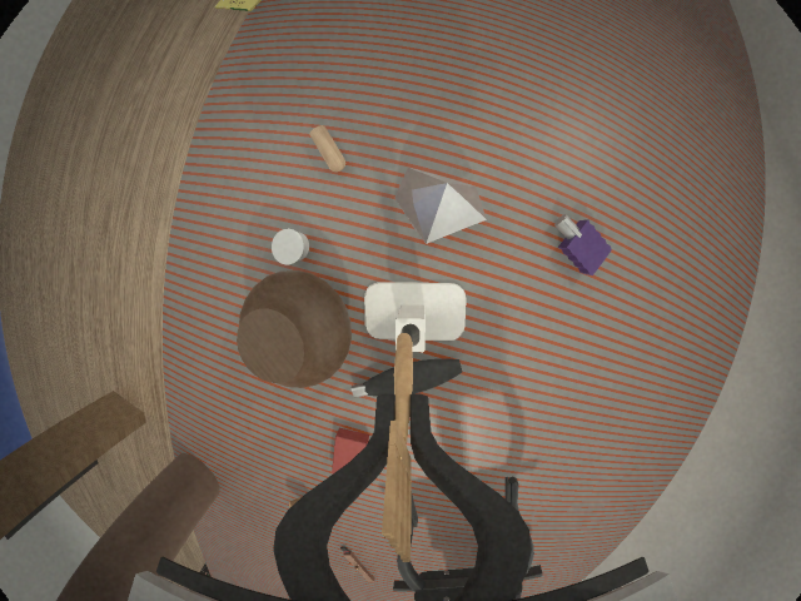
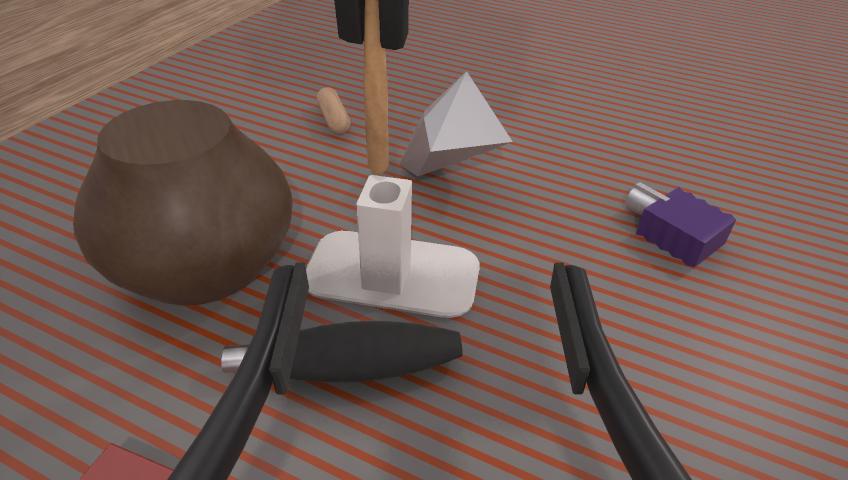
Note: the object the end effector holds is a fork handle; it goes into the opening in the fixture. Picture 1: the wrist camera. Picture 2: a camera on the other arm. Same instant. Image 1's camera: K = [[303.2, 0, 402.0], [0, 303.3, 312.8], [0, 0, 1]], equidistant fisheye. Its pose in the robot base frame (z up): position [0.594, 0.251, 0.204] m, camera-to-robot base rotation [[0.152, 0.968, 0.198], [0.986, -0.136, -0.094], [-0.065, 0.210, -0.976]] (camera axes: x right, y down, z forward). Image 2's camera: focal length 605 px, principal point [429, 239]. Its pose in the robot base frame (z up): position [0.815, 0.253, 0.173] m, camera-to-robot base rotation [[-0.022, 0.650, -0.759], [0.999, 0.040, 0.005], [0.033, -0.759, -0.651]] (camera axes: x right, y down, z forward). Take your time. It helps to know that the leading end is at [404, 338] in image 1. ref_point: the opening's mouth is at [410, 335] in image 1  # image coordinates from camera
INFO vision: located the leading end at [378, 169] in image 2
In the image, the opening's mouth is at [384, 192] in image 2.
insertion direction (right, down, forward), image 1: [0.06, -0.21, 0.98]
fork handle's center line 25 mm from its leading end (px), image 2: [376, 112]
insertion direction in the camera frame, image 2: [-0.03, 0.76, 0.65]
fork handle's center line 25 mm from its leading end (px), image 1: [403, 363]

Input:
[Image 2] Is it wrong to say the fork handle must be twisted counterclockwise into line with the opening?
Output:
Yes

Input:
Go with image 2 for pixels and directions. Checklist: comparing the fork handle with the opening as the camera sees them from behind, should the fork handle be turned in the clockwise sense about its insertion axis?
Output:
Yes
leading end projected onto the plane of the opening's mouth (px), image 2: [378, 189]
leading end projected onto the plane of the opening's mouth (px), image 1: [405, 333]
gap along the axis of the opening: 9 mm

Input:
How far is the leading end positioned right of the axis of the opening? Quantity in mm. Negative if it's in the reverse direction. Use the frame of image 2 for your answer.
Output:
-2

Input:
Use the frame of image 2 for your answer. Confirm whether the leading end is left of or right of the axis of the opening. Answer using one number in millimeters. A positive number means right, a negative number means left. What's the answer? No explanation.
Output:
-2

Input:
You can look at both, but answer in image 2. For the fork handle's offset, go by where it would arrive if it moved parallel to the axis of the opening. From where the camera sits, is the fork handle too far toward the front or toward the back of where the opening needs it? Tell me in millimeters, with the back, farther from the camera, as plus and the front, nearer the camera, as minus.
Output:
+2 mm

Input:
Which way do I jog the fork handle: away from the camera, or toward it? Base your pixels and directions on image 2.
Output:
toward
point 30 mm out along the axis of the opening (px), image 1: [407, 354]

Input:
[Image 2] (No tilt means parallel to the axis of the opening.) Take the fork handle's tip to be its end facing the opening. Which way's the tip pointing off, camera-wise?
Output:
Away from the camera.

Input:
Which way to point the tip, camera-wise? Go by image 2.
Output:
Toward the camera.
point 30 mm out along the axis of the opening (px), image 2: [383, 117]

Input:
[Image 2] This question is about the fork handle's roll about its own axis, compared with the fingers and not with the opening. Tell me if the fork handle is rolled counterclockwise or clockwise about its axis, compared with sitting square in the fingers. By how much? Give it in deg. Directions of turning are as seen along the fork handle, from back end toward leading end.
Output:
counterclockwise, 14°

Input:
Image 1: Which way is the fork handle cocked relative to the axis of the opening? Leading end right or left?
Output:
left

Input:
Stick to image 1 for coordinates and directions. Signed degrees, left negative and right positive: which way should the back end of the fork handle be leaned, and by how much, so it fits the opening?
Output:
-4°

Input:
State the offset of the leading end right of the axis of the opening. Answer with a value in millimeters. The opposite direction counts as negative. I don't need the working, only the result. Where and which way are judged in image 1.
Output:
-3

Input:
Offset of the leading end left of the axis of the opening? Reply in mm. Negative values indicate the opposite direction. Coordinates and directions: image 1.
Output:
3
